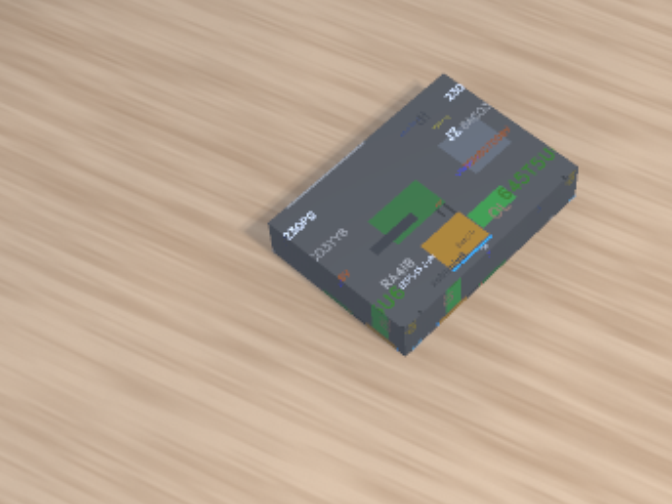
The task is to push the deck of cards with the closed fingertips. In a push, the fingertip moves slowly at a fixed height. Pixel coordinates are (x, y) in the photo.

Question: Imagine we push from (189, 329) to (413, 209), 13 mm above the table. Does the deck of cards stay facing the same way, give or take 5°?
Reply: Yes

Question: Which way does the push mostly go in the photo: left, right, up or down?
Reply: right
